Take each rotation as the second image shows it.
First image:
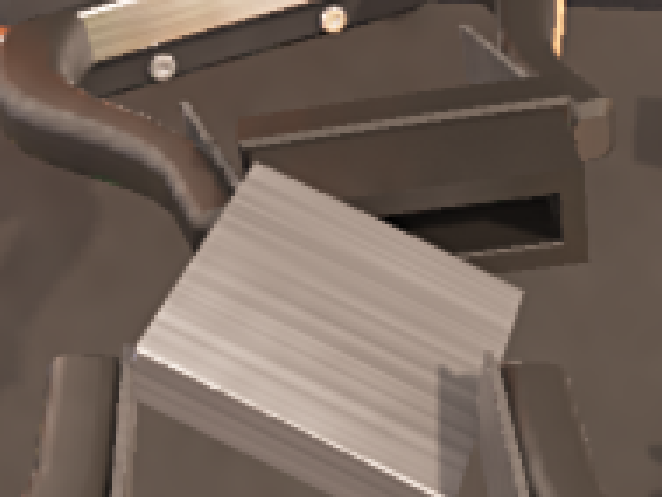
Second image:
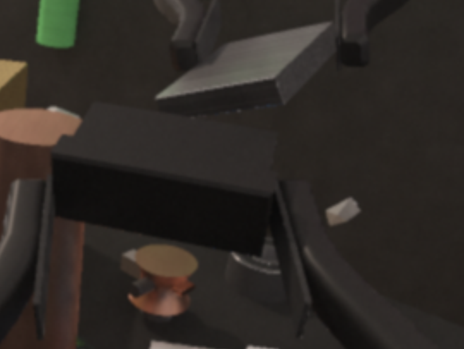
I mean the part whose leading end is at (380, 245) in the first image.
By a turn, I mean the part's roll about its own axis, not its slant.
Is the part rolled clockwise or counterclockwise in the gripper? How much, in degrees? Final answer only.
Counterclockwise, 16 degrees
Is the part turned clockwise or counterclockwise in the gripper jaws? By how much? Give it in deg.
Counterclockwise, 16 degrees
